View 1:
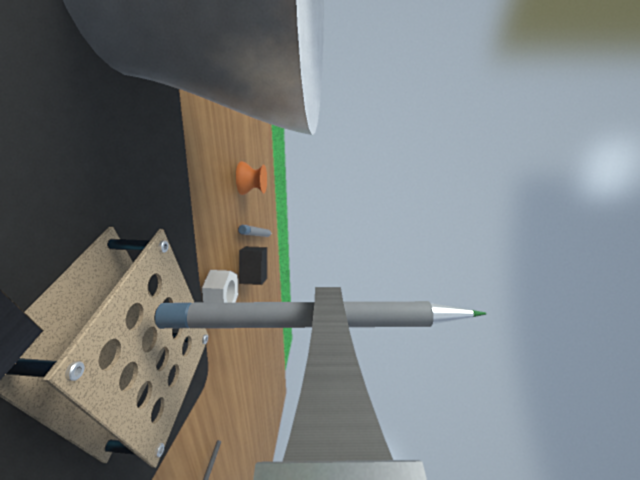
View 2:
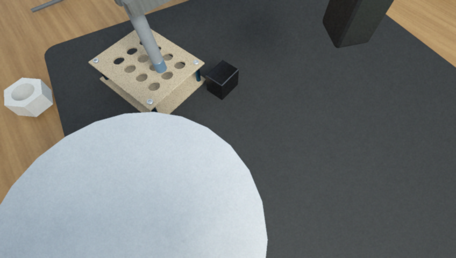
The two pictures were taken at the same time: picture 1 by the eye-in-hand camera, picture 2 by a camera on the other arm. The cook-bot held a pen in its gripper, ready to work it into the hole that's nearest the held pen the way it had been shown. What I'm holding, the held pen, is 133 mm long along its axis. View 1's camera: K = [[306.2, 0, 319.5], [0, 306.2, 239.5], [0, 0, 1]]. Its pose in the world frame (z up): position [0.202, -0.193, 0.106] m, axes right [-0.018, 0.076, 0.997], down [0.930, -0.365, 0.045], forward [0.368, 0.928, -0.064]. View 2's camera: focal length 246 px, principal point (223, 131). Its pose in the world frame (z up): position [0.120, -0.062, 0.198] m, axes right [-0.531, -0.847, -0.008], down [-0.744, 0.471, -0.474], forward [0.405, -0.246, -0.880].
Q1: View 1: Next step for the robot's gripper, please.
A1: Swing the pen's tail end 4° toward the bottom of the picture and 3° to the near side, pivoting on its leading end. Move the pen 0.9 mm toward the bottom of the picture and 3.0 mm to the near side. Then guide it straight in.
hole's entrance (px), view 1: (135, 316)
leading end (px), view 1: (159, 315)
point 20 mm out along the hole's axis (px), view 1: (183, 319)
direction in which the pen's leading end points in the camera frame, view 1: [-1.00, 0.00, -0.01]
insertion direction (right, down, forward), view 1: [-1.00, -0.04, 0.06]
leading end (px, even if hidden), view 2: (161, 69)
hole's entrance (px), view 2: (167, 75)
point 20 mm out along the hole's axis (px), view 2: (162, 58)
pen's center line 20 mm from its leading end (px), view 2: (154, 53)
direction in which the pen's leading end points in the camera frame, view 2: [0.07, 0.42, 0.91]
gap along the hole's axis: 8.1 mm
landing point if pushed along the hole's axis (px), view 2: (163, 75)
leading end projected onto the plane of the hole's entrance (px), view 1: (140, 314)

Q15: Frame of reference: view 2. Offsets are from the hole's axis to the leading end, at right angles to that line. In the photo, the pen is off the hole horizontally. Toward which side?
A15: The left side

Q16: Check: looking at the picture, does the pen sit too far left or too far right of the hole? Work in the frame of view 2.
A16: Too far left
